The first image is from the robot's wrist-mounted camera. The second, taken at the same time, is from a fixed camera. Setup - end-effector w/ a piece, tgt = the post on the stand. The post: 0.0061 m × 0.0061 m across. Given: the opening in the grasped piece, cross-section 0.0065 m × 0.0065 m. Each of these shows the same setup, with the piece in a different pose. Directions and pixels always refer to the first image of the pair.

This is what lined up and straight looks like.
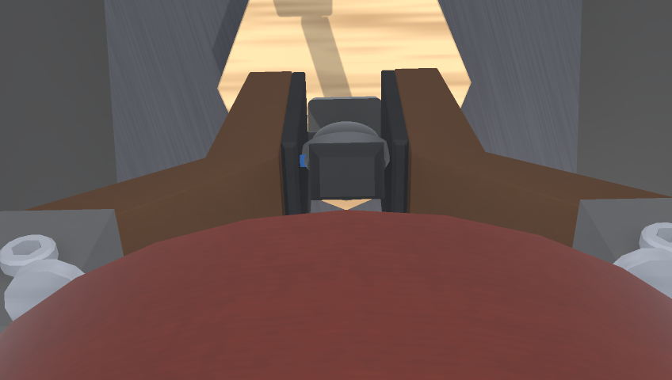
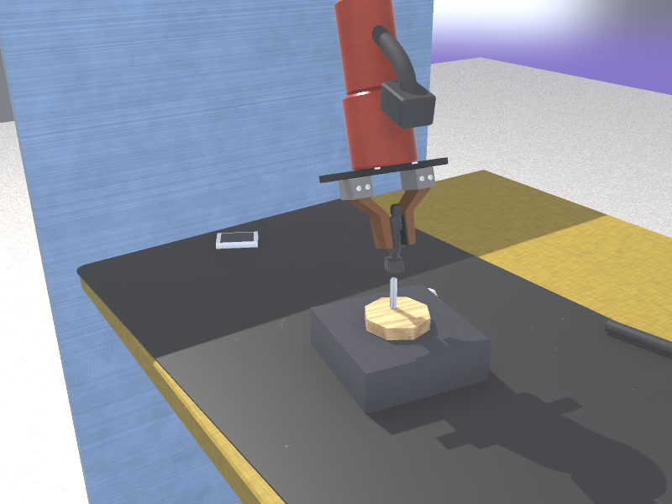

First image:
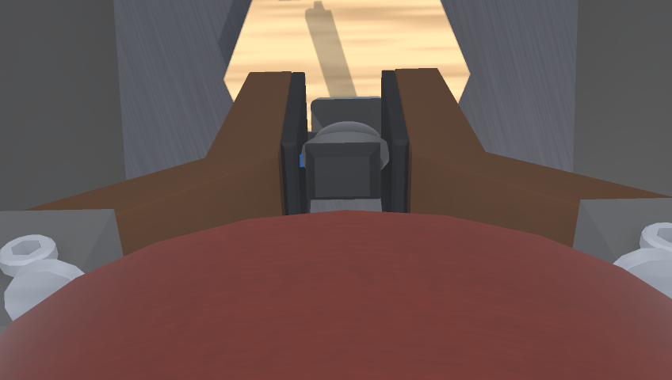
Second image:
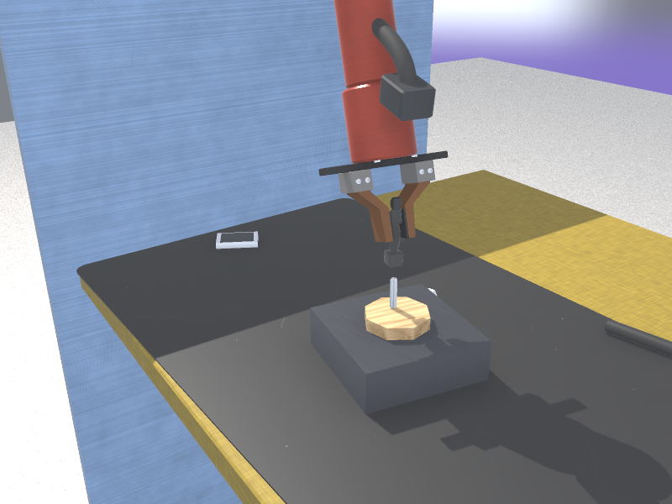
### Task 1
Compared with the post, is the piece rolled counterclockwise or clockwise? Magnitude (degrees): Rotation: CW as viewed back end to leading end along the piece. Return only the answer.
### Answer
0°
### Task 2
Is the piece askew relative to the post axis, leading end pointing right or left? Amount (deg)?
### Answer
1° right
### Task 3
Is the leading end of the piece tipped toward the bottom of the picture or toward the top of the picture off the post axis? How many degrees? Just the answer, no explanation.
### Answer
0°
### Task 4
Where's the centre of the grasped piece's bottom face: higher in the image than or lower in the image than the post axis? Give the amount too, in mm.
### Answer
2 mm lower
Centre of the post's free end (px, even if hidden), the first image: (348, 116)
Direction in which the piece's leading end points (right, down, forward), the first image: [0.03, -0.16, 0.99]
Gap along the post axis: 13 mm

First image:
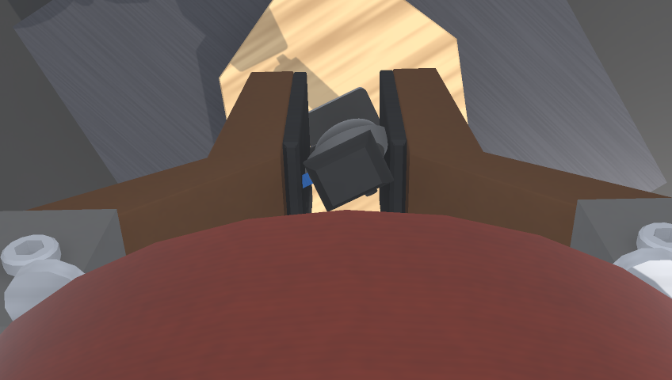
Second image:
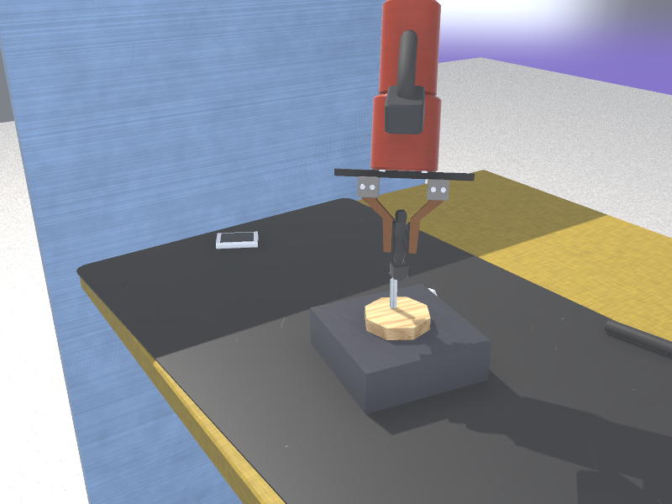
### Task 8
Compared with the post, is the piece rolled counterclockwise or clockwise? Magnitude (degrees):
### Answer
6° clockwise
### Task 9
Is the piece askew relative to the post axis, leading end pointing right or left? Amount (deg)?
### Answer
0°
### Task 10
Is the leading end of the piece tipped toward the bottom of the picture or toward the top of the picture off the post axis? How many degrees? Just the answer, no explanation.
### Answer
0°
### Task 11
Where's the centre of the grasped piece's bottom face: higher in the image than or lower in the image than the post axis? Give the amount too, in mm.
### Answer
4 mm higher
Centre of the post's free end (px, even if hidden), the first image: (367, 149)
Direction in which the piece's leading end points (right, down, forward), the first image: [0.01, -0.16, 0.99]
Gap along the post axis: 4 mm
